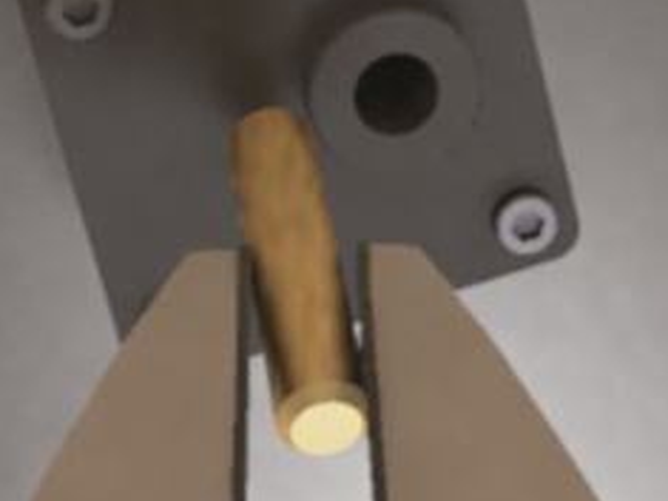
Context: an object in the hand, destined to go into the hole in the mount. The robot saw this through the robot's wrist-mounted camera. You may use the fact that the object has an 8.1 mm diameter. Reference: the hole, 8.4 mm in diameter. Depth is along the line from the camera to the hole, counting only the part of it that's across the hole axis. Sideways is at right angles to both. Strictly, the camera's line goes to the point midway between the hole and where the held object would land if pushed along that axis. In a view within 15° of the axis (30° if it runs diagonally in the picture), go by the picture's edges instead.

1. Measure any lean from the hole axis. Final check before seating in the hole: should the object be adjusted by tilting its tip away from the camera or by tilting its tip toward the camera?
It should be adjusted by tilting its tip 17° away from the camera.
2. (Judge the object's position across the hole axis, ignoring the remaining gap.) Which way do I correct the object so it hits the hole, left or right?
right
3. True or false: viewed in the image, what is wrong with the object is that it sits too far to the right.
False
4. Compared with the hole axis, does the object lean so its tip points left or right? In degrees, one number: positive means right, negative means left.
7
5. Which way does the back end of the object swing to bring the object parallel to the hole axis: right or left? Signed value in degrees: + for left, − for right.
-7
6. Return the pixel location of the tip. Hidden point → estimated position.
(268, 133)
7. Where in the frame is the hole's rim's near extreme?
(380, 56)
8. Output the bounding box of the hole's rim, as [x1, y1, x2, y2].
[353, 52, 439, 135]
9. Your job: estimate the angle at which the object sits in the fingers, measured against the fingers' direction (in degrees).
17°
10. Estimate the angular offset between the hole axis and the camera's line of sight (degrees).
24°
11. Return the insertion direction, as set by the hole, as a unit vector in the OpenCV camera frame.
[-0.17, -0.18, 0.97]
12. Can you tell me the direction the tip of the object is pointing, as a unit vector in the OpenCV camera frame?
[-0.16, -0.48, 0.86]
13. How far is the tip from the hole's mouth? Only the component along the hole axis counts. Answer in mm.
1 mm
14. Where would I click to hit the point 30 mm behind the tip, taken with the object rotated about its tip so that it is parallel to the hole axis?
(319, 276)
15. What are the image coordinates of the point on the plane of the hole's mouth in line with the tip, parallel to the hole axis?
(266, 129)
